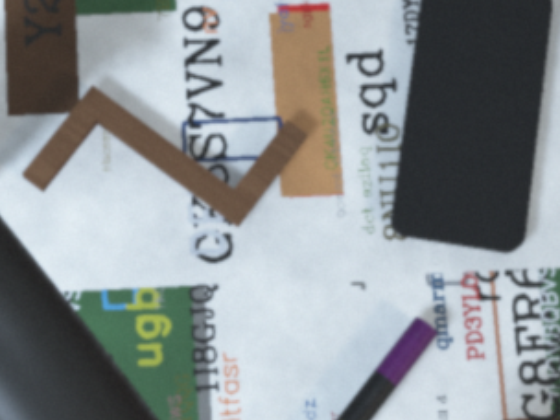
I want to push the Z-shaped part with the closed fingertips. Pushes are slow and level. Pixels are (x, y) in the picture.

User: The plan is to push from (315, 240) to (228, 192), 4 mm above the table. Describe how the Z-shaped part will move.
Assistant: It slides along with almost no turn.
